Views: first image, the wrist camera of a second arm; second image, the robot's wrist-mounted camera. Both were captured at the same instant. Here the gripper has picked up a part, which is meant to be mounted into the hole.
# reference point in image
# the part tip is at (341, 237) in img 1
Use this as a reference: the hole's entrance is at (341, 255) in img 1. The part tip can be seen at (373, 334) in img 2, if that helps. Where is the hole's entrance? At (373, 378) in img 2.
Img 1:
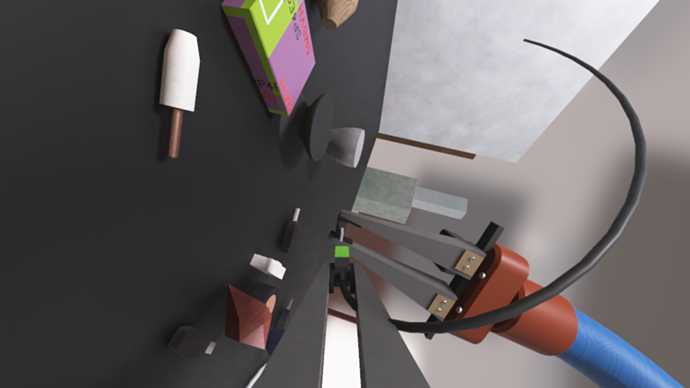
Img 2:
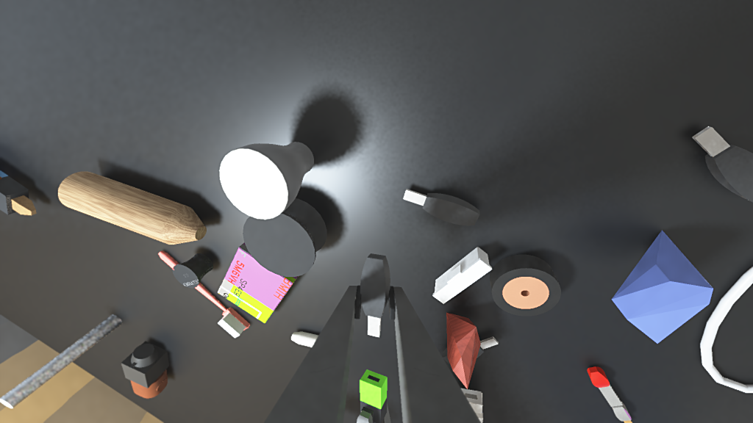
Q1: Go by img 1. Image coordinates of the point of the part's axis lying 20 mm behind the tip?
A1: (341, 227)
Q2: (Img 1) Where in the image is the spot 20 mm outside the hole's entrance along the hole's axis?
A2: (341, 241)
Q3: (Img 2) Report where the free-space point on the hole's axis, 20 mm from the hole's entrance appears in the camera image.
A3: (373, 346)
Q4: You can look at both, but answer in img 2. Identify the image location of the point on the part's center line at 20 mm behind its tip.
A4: (375, 300)
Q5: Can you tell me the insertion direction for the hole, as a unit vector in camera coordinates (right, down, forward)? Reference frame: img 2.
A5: [0.00, 0.97, 0.24]
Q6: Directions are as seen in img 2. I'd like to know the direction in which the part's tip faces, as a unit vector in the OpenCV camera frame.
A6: [-0.03, 0.97, 0.25]
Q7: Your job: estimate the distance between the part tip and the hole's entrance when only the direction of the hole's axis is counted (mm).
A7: 26.7
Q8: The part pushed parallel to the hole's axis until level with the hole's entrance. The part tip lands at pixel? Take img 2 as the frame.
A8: (373, 378)
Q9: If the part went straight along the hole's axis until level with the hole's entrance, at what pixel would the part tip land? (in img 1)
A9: (341, 255)
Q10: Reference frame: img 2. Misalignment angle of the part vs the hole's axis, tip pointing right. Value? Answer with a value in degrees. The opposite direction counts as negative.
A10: -1.5
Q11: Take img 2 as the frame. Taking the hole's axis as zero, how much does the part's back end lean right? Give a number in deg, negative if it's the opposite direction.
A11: 1.5
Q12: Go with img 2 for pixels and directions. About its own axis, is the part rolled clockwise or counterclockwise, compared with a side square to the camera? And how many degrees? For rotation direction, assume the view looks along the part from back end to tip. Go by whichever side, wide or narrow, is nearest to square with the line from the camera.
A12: 16.8° clockwise
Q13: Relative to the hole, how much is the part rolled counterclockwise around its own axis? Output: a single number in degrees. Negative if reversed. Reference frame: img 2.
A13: 7.8
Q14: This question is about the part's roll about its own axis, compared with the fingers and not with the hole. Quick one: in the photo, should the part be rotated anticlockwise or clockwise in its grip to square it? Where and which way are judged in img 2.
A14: It should be rotated anticlockwise in its grip.
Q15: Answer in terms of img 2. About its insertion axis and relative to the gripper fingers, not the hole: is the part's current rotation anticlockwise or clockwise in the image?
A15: clockwise
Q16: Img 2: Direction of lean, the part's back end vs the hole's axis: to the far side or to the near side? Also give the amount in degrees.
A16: 0.9° to the near side
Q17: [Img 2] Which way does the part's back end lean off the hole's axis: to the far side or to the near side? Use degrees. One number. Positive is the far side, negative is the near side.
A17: -0.9
